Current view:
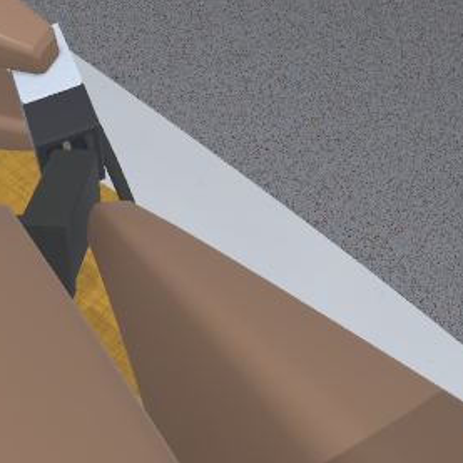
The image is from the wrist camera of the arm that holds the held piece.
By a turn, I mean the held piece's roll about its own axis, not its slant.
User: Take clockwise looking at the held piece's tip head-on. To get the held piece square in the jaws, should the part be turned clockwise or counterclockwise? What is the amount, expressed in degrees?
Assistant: Counterclockwise, 26 deg

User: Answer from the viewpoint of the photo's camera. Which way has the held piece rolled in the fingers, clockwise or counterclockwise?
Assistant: Counterclockwise
